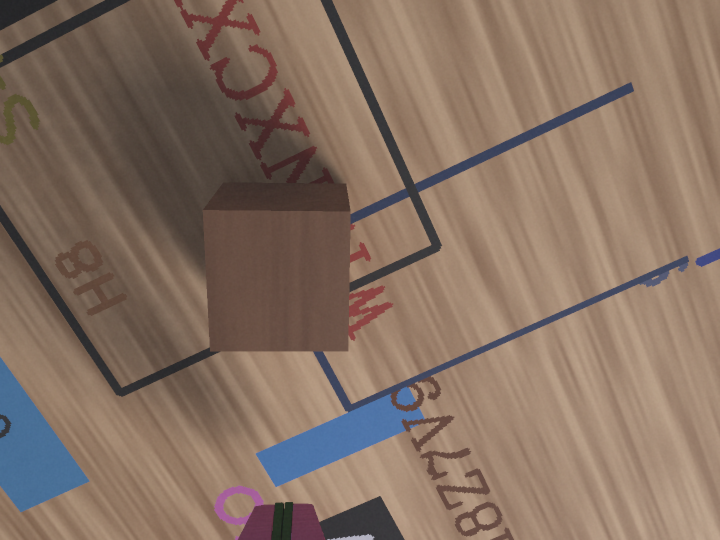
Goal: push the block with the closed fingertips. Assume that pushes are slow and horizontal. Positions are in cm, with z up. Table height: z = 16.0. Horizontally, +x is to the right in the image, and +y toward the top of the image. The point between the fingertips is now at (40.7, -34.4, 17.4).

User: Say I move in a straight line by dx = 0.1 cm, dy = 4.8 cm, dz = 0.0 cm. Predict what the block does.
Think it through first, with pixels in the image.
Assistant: The push goes from (284, 515) to (282, 297).
In the image, it goes mostly up.
The center of mass is at (282, 262).
The push's line passes through the center of mass.
Pushing up, through the center of mass, slides it with almost no turn.
Answer: It slides along with almost no turn.
